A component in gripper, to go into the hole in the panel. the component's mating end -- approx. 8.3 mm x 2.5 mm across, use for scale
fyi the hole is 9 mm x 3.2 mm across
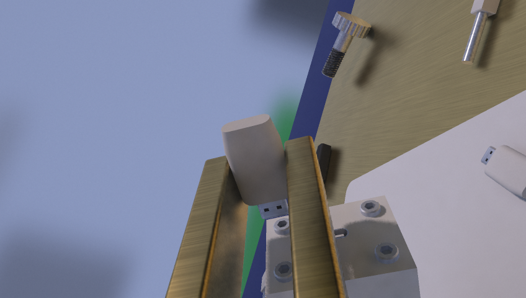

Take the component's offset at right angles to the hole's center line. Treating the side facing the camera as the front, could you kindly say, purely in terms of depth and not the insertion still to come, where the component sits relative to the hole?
Behind it
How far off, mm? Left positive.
13.5 mm
